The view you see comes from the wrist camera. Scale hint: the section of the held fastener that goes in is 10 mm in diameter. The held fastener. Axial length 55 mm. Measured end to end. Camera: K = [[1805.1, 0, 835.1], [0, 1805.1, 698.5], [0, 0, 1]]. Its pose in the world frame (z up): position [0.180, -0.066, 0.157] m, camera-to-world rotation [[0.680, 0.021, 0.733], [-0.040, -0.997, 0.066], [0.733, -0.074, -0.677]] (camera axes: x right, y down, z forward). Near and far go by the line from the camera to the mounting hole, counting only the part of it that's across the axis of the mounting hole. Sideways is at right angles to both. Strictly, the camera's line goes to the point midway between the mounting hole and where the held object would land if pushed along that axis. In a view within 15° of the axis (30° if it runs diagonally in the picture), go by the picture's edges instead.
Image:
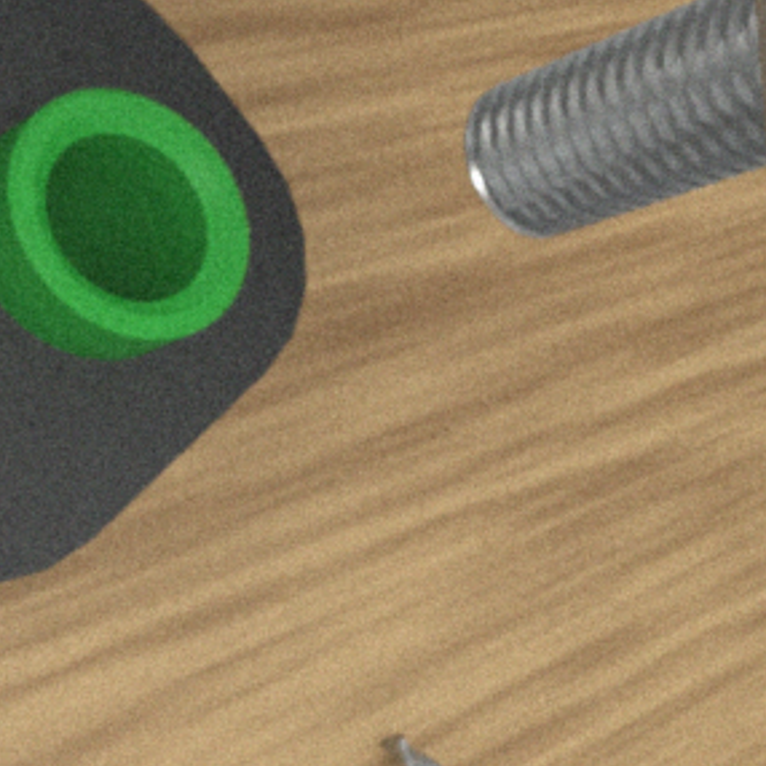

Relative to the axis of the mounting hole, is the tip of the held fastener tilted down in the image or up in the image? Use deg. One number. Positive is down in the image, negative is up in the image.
-2
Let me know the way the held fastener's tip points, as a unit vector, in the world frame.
[-0.04, 0.02, -1.00]
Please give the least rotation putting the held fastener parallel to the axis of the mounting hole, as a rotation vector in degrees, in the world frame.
[-1, -2, 0]
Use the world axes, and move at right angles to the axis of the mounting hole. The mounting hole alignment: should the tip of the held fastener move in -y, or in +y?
-y
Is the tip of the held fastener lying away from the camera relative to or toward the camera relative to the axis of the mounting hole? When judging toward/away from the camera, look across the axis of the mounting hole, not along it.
Away
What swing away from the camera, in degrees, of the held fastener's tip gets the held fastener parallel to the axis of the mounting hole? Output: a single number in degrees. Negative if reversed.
1
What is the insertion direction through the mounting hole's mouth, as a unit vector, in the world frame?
[0.00, 0.00, -1.00]
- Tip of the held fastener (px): [522, 163]
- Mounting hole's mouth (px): [137, 213]
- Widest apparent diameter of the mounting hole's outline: 185 px
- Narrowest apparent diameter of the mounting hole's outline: 145 px
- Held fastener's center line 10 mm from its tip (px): [631, 122]
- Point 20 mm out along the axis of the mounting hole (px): [301, 124]
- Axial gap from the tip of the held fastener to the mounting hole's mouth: 21.4 mm
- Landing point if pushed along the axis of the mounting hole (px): [337, 246]
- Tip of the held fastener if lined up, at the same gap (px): [314, 117]
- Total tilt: 3°
